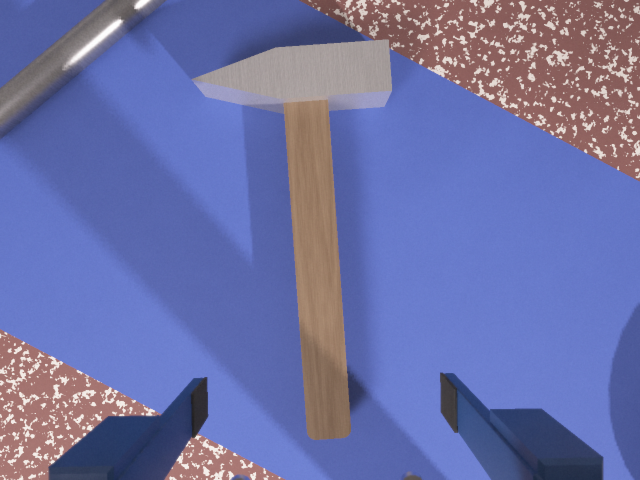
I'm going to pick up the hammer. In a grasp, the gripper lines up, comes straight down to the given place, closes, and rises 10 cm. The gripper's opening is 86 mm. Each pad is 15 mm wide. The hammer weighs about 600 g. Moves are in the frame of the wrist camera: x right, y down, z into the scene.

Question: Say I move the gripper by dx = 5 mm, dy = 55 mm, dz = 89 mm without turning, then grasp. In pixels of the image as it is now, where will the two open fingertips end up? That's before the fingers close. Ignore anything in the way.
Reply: (258, 431) and (404, 428)

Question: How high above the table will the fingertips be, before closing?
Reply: 15 mm

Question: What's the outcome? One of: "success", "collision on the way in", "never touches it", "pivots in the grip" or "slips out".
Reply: pivots in the grip
